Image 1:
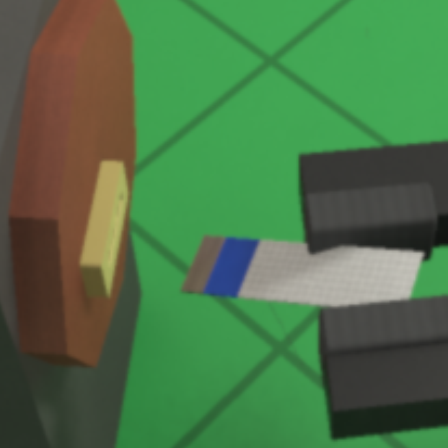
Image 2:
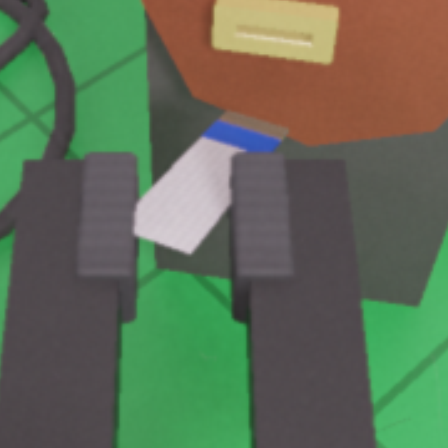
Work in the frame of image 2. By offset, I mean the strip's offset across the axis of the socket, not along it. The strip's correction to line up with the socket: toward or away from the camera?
Toward

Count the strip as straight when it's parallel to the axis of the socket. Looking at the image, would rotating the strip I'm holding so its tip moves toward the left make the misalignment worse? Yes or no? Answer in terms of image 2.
No

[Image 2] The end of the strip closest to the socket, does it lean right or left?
It leans right.

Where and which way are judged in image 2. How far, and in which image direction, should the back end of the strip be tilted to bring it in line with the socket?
16° to the right

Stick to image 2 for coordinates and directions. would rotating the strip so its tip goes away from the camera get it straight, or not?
no

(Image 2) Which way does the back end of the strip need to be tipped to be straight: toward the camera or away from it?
The back end needs to be tipped away from the camera.

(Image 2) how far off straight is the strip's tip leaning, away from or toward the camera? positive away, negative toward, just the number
+21°

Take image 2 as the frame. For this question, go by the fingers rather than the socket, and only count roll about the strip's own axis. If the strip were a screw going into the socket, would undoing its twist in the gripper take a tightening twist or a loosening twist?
It would take a loosening twist of 7 degrees.

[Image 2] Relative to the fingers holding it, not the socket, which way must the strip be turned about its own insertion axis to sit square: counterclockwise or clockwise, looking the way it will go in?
Counterclockwise

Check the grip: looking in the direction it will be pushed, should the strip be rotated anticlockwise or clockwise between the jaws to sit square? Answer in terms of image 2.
It should be rotated anticlockwise between the jaws.
